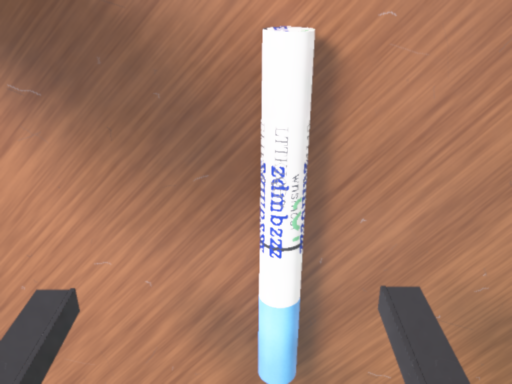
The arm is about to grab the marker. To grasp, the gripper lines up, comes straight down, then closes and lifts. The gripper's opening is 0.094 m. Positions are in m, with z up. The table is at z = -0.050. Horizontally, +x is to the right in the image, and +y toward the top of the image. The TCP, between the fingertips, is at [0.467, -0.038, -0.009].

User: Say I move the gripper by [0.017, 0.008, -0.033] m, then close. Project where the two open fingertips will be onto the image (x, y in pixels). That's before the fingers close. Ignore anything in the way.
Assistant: [151, 224] and [406, 222]

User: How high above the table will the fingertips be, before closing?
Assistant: 0.008 m

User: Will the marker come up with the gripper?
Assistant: Yes.

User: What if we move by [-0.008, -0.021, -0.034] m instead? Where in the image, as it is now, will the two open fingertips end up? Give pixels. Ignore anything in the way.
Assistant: [96, 287] and [332, 285]

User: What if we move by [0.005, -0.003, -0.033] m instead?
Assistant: [124, 251] and [371, 249]
